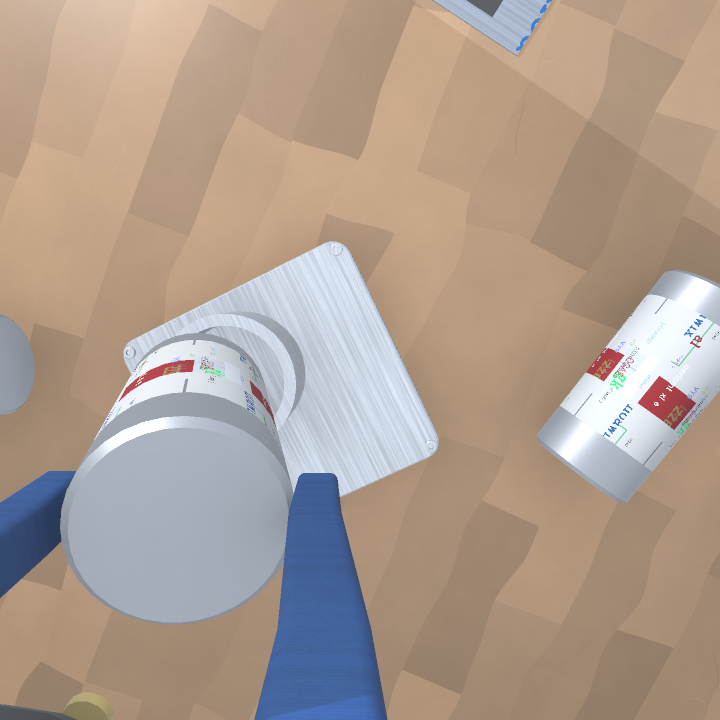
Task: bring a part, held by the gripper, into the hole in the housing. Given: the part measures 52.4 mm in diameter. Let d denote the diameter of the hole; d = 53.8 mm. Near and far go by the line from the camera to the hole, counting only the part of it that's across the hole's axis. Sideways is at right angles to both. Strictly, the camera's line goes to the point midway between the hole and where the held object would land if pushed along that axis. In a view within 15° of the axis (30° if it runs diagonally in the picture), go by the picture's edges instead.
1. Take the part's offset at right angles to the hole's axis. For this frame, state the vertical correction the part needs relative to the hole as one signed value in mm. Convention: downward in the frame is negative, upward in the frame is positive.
-0.9 mm
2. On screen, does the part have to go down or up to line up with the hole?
Down
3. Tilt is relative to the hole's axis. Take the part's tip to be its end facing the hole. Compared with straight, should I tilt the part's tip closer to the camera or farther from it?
Closer to the camera.
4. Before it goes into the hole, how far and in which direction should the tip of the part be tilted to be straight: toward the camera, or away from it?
10° toward the camera
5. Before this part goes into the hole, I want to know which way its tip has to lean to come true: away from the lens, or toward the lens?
Toward the lens
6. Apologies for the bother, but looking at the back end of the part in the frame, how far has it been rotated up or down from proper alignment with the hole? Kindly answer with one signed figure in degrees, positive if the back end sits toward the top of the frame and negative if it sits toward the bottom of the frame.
-13°
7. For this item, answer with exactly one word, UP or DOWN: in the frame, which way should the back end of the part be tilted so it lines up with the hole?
UP
